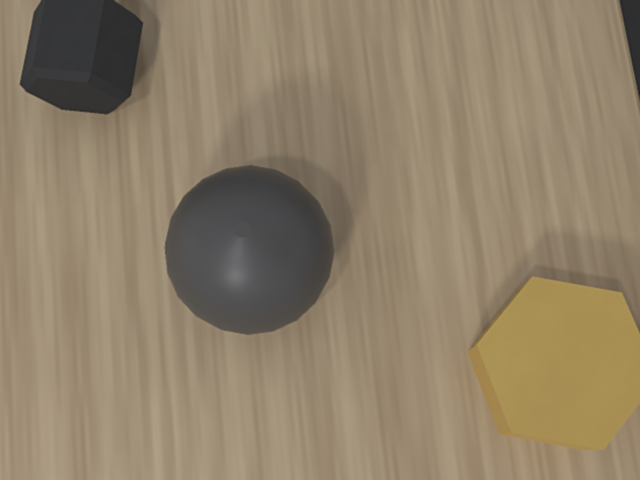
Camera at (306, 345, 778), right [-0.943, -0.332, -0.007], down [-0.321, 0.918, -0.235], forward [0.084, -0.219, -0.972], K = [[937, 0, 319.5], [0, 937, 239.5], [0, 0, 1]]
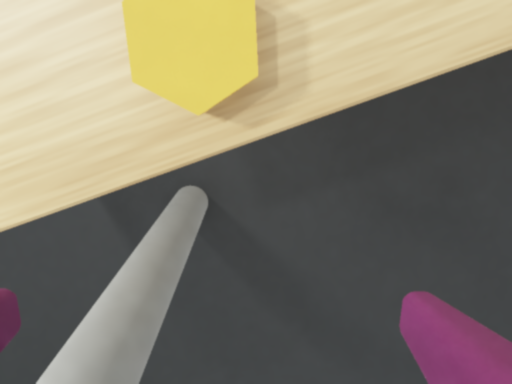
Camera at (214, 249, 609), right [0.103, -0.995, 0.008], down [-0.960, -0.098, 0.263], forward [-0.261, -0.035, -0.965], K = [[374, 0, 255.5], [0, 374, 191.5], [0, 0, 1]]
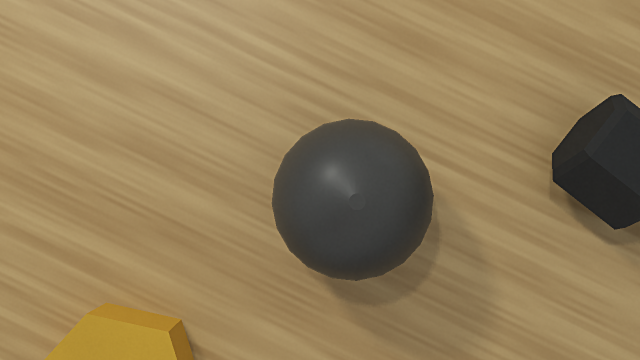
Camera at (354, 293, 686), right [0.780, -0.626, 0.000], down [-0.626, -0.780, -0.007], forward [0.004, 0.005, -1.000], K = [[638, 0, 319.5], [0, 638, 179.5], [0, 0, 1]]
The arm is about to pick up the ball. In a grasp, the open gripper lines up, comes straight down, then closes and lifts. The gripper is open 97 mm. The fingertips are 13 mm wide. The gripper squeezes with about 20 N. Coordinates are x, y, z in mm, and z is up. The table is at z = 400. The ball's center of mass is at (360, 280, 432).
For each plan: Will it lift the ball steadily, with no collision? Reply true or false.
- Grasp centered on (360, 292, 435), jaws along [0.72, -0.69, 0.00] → true
